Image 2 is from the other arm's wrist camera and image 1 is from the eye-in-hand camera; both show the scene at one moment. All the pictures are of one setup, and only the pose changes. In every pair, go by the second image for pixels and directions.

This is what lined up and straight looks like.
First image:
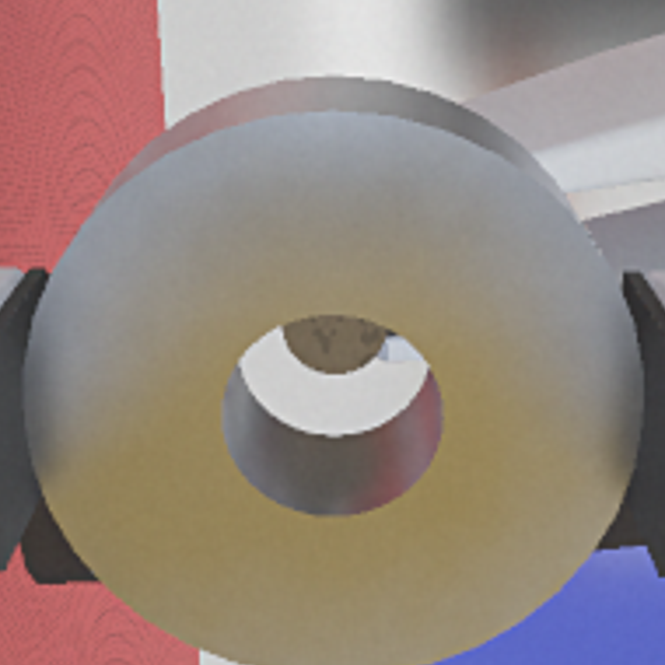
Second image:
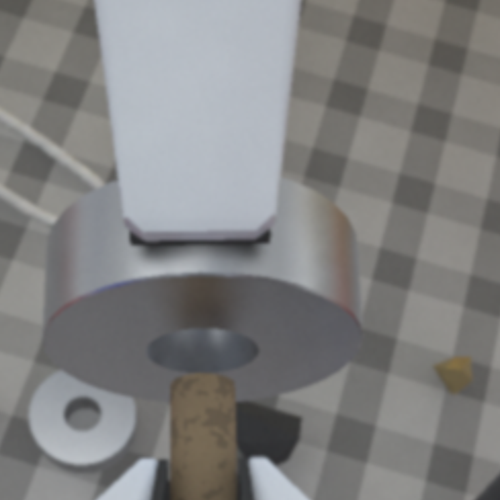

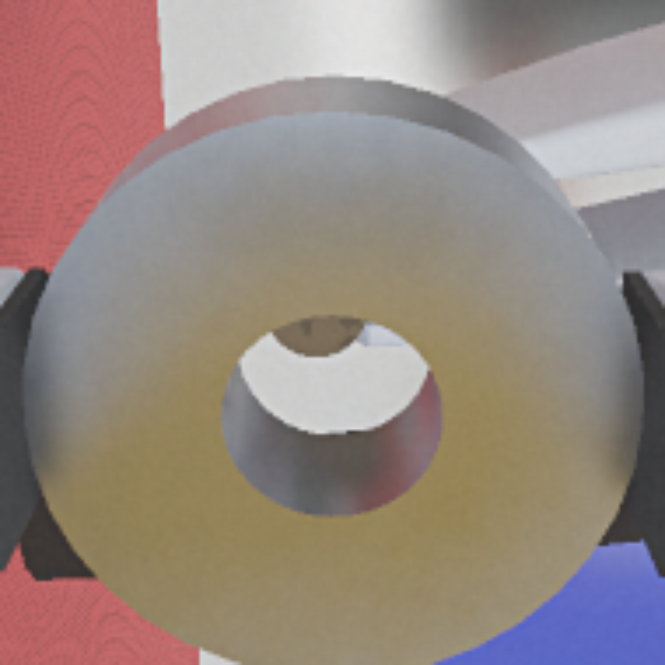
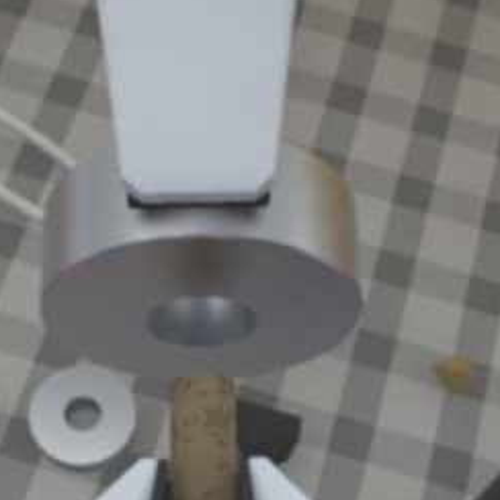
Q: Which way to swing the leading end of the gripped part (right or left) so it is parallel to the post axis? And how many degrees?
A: 0 degrees
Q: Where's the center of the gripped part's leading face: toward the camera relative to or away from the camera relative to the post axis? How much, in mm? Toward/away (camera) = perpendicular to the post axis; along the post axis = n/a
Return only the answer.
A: Toward, 1.9 mm
